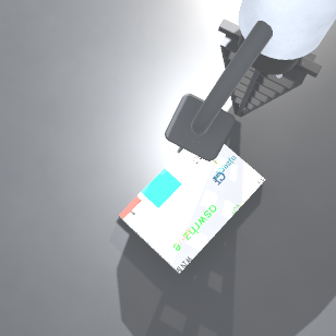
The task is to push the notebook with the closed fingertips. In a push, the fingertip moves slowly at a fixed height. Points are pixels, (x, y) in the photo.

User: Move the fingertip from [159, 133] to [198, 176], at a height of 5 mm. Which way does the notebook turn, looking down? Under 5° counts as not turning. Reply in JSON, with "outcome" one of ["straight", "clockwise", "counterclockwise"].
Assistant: {"outcome": "clockwise"}
